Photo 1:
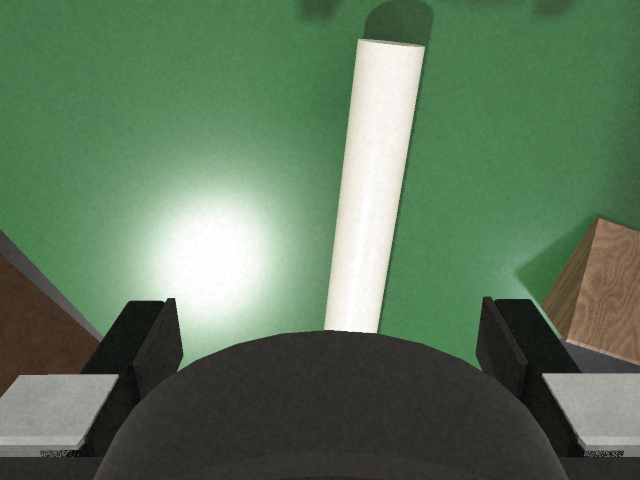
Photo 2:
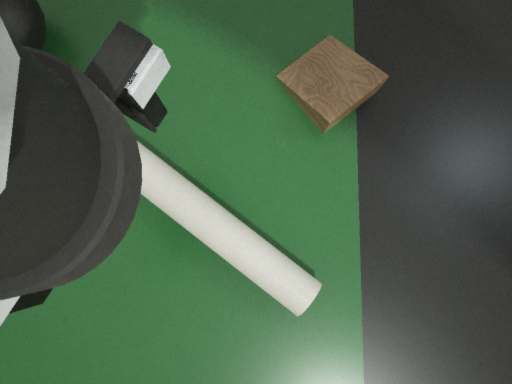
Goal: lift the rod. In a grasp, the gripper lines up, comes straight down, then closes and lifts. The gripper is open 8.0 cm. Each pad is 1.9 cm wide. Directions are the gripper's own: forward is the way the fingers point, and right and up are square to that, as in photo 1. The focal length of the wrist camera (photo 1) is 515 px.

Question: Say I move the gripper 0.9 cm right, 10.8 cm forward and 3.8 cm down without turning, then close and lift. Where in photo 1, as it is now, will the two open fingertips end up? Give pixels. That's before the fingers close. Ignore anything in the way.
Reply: (265, 268) and (429, 267)

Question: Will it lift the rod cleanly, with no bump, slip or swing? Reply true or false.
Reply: false
